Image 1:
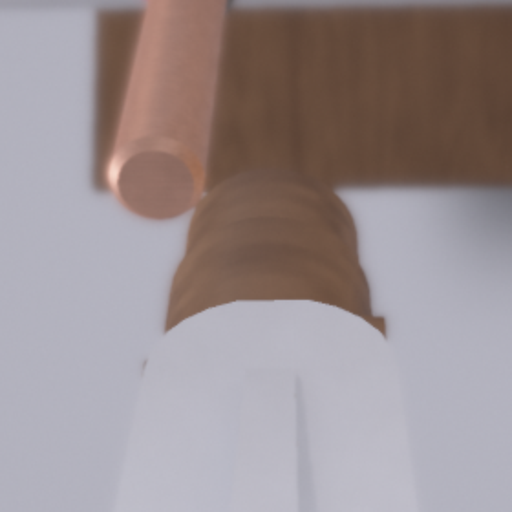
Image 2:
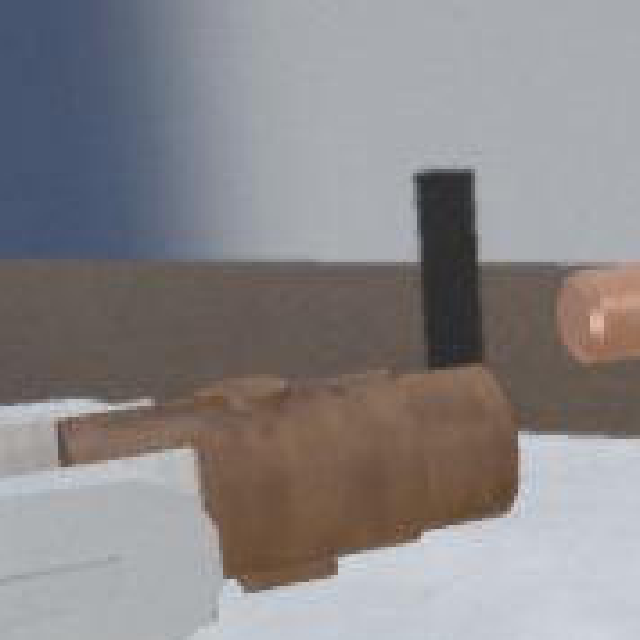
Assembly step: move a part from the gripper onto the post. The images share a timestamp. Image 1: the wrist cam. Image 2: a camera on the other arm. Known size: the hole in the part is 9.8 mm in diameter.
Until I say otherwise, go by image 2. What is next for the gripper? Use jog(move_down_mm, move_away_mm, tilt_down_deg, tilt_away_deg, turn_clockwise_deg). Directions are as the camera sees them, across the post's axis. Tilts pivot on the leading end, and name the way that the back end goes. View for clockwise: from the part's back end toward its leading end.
jog(-10.5, -3.5, 0, 0, 0)
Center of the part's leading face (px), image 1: x=272, y=241
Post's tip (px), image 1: x=155, y=184
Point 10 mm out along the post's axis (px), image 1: x=146, y=241
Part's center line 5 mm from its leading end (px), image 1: x=271, y=272
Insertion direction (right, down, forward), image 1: [-0.01, -0.59, 0.81]
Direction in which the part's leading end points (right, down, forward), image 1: [-0.01, -0.59, 0.81]
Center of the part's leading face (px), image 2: x=489, y=440
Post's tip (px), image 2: x=573, y=318
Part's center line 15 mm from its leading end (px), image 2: x=344, y=466
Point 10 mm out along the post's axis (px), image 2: x=480, y=332
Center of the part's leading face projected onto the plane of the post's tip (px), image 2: x=574, y=425
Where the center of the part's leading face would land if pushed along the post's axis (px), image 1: x=274, y=187
